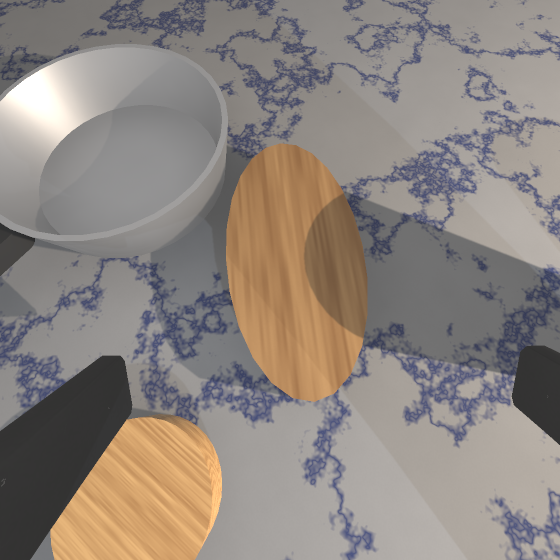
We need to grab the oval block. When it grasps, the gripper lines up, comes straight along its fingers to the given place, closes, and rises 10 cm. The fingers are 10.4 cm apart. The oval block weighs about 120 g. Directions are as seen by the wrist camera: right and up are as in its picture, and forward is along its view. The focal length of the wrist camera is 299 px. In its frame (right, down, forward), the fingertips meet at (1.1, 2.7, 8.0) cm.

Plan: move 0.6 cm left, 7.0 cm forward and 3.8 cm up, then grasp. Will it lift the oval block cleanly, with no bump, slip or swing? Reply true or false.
false
